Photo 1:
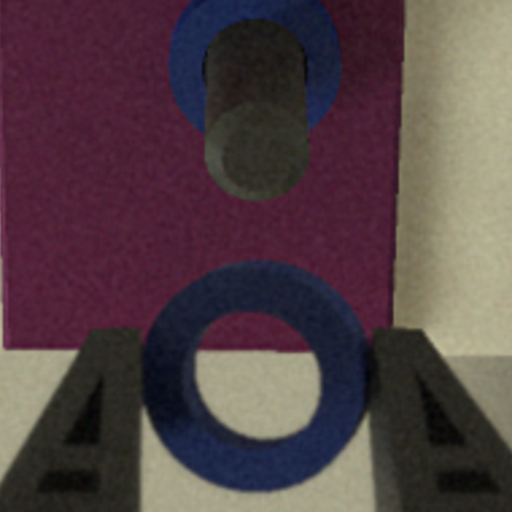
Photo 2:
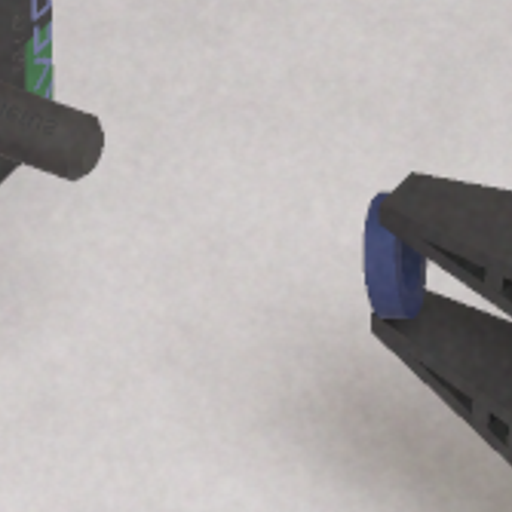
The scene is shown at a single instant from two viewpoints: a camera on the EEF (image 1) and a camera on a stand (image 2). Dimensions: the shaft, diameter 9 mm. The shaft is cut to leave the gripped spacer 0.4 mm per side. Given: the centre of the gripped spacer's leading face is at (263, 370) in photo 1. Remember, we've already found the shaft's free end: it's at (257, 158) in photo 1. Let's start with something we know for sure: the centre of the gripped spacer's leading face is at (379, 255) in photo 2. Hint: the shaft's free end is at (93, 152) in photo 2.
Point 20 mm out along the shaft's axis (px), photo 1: (260, 253)
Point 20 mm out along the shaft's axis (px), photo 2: (232, 202)
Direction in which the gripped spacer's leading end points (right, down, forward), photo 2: [-0.97, 0.02, 0.26]
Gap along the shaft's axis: 41 mm
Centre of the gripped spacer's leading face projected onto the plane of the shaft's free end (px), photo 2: (93, 152)
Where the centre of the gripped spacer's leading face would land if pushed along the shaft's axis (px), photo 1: (257, 158)

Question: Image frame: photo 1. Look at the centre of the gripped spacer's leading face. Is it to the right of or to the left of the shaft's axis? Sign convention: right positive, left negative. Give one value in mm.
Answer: 0

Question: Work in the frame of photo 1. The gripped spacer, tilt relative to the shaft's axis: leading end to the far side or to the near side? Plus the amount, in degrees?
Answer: 15.7° to the far side

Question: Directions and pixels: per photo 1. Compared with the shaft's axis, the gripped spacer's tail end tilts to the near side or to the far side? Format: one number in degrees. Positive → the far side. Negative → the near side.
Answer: -15.7

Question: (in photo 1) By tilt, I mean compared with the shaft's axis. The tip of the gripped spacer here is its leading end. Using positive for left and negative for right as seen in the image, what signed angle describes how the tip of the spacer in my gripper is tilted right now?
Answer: -12.6°

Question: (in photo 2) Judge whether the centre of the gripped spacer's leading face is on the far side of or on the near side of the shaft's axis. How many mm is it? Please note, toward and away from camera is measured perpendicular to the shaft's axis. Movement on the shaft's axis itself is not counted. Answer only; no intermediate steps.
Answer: 0 mm

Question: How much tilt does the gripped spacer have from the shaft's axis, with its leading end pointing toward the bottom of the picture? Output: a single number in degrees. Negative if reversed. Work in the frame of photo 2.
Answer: 20.1
